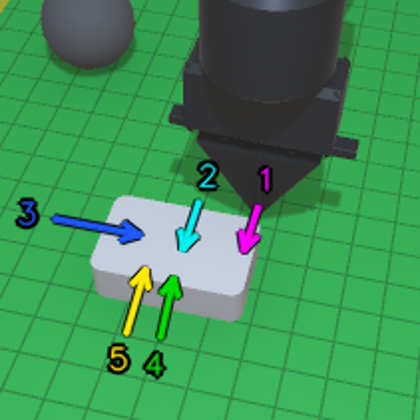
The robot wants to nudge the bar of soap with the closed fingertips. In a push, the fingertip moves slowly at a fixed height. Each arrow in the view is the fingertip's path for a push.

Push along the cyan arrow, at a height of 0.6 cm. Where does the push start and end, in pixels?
From (198, 202) to (183, 248)

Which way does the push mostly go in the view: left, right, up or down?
down

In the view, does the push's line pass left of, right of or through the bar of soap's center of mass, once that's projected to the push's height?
Through it

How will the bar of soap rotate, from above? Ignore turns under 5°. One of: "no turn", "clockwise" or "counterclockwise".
no turn
